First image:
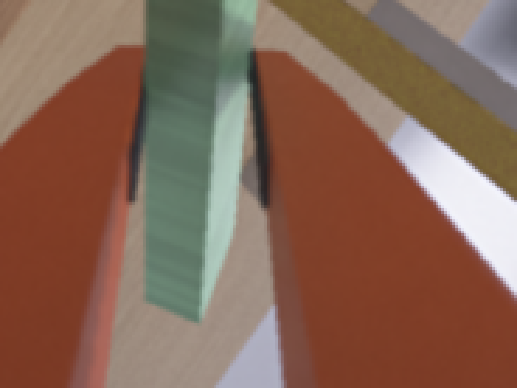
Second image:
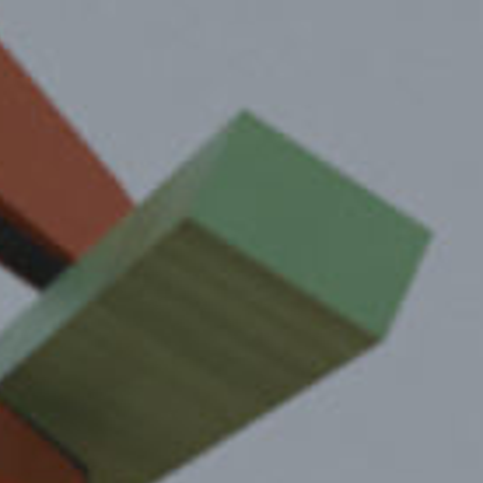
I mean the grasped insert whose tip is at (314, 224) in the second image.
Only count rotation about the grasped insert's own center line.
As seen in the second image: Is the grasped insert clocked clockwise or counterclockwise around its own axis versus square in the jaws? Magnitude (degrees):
Counterclockwise, 19°
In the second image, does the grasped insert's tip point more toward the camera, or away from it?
Toward
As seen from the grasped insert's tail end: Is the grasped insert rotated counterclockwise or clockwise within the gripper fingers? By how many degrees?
Clockwise, 19°
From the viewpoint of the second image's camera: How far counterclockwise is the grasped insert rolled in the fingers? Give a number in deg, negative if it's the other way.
19
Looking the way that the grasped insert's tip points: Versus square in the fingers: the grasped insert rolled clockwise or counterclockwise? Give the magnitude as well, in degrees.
Clockwise, 19°
